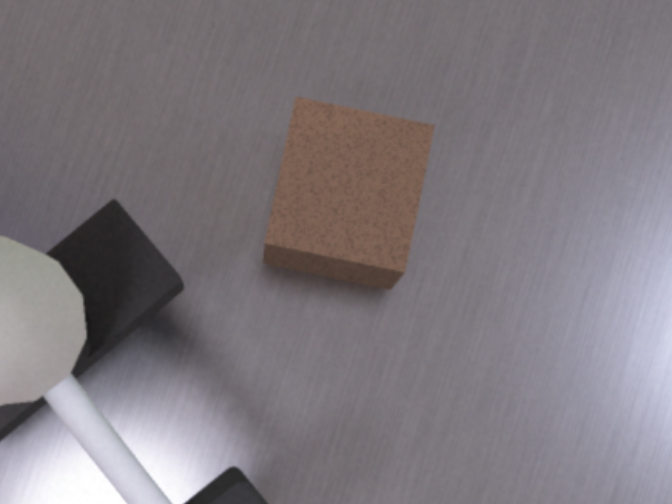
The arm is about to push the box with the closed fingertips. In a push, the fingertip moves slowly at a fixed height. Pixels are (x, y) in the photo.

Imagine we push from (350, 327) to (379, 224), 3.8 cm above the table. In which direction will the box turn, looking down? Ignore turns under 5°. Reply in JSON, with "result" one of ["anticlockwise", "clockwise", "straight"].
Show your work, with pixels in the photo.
In the photo, it goes mostly up.
The center of mass is at (345, 197).
The push's line passes right of the center of mass.
Pushing up, right of the center of mass, turns it counterclockwise.
Answer: {"result": "anticlockwise"}
